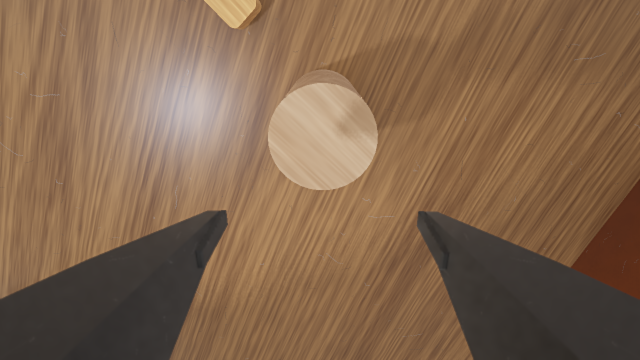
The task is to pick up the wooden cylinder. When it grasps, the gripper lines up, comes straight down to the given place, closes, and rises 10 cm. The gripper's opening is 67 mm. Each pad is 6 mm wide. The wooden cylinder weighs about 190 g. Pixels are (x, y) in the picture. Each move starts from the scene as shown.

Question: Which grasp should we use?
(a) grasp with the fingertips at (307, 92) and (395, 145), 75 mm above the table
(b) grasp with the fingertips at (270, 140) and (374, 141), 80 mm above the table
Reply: (b)

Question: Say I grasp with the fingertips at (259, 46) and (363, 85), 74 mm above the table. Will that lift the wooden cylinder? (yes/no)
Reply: no

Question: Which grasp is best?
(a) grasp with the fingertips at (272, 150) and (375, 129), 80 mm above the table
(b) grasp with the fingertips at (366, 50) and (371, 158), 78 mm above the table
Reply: (a)
